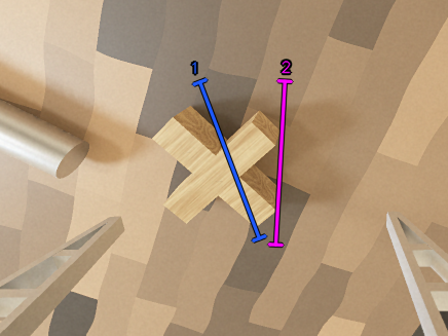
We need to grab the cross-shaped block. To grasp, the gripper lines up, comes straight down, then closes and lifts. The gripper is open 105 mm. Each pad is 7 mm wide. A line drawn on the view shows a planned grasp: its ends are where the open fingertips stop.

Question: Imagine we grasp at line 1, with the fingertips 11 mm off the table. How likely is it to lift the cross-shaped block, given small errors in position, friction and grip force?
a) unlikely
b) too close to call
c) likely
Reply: c
